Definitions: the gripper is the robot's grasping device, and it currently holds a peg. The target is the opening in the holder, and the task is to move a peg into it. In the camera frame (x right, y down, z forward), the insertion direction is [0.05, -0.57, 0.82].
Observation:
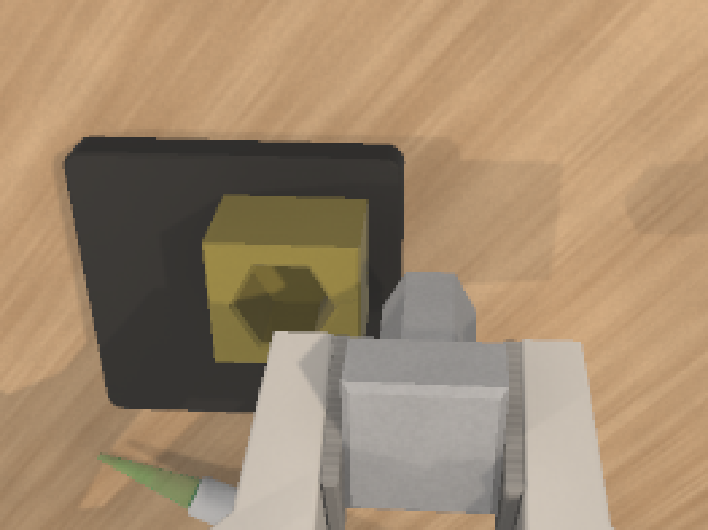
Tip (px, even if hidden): (429, 304)
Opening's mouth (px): (283, 308)
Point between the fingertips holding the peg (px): (425, 366)
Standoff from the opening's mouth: 4.0 mm
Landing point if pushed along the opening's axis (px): (430, 291)

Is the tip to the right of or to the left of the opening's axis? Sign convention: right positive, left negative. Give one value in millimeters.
+22.2

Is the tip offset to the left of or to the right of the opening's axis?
Right

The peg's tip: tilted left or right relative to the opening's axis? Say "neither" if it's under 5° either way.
neither

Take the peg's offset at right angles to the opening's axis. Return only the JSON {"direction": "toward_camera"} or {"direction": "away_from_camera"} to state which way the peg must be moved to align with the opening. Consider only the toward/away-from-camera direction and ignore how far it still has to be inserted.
{"direction": "away_from_camera"}

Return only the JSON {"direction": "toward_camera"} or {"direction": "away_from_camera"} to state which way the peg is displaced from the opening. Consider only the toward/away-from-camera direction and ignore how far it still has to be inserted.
{"direction": "toward_camera"}
